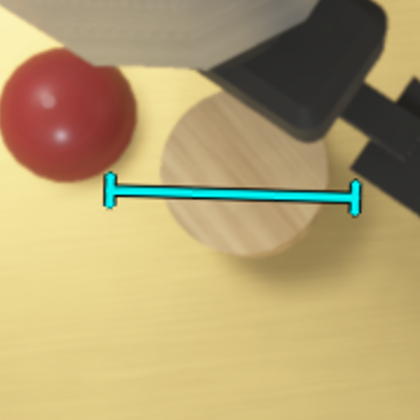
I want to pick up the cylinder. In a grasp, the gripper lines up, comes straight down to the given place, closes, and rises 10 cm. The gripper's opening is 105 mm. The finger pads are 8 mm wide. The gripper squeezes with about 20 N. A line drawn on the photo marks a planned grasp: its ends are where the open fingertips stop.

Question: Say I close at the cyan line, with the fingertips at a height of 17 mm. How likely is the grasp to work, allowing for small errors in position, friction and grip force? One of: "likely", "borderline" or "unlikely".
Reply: likely
